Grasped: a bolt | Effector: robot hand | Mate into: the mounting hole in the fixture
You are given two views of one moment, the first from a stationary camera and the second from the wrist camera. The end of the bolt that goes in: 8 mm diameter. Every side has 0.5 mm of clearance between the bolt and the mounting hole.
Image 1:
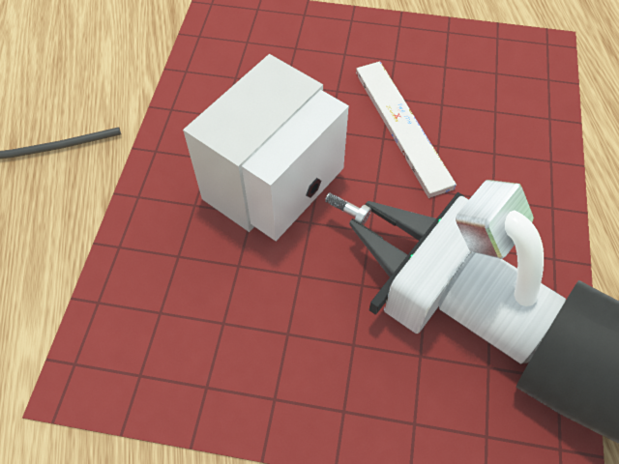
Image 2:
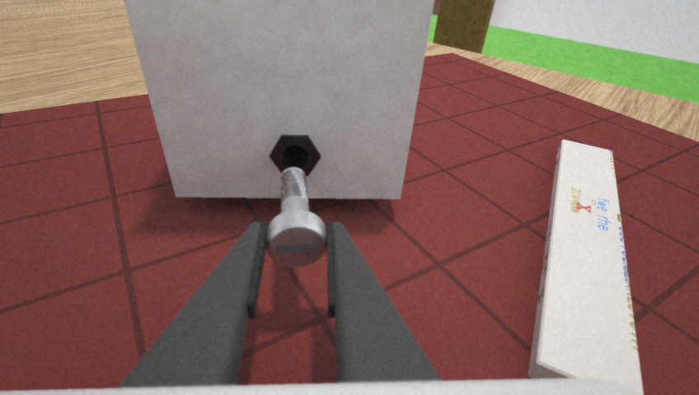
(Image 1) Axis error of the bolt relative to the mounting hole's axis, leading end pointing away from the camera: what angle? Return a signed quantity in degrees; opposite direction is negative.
-2

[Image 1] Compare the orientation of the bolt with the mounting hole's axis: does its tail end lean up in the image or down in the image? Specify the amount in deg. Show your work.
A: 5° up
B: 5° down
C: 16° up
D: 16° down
Leading end at [327, 197]
30 mm back along its center line: [363, 216]
If it were straight, that would be at [361, 219]
The difference has a component of 3.4 px up in the image
At about 1.41 px/mm, that's 3.4 / 1.41 = 2.4 mm
Its tail end leans asin(2.4 / 30) = 5° that way, so its leading end points down in the image
=> A
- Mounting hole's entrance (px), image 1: [314, 188]
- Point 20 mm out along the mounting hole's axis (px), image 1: [336, 202]
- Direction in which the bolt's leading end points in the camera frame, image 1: [-0.84, -0.47, 0.28]
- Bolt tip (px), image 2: [293, 177]
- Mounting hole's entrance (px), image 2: [295, 157]
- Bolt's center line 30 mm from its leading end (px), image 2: [297, 241]
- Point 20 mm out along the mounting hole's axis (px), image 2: [291, 190]
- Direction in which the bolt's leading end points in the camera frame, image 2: [-0.13, -0.59, 0.80]
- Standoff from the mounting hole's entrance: 12.2 mm
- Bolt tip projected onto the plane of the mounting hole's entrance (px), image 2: [295, 158]
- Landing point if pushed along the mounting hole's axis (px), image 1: [314, 188]

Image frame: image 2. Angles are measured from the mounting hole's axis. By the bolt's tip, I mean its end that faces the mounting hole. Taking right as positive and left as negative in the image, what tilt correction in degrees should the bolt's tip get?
5°

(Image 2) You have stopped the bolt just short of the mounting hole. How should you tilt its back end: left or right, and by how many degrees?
Left, 5°
